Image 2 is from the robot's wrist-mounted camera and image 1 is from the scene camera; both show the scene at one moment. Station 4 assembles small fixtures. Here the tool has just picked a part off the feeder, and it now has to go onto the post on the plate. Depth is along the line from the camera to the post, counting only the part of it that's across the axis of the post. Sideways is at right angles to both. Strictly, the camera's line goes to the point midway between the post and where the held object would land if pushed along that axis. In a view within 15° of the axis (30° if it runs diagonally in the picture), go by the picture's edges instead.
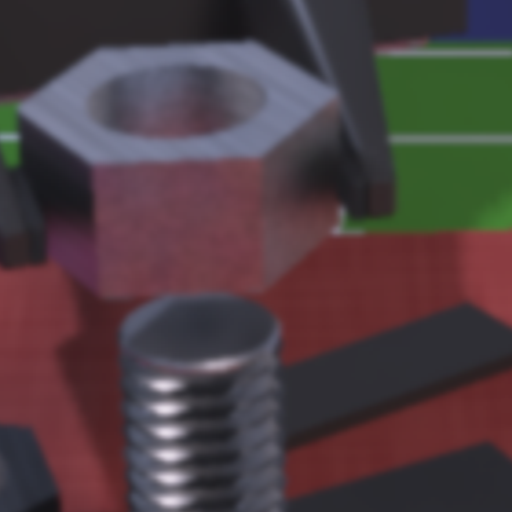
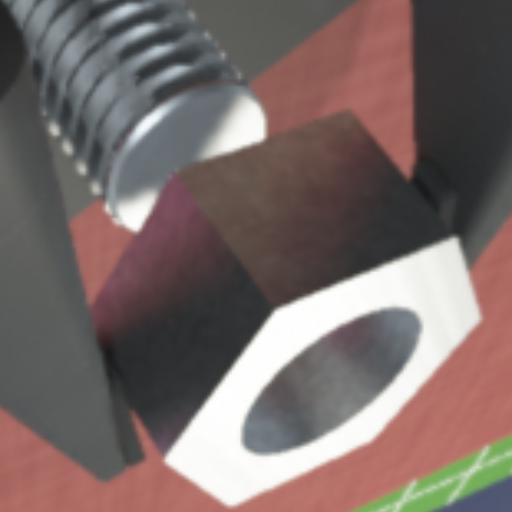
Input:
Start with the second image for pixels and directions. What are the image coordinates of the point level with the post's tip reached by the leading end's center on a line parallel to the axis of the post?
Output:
(176, 174)
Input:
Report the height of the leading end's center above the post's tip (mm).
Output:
12.7
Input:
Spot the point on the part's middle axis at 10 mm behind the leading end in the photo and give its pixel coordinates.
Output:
(292, 332)
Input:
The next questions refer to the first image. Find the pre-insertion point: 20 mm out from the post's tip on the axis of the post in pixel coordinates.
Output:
(193, 175)
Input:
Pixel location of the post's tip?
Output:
(199, 326)
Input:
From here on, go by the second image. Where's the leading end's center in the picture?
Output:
(240, 260)
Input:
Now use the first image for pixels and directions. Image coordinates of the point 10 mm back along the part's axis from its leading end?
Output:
(178, 156)
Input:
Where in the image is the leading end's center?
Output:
(181, 233)
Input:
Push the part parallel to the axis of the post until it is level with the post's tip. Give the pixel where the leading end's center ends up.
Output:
(185, 329)
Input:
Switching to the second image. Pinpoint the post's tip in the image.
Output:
(191, 166)
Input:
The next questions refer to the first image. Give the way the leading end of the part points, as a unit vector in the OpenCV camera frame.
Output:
[0.09, 0.86, 0.50]
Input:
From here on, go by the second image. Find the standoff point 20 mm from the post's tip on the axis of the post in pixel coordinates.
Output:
(293, 304)
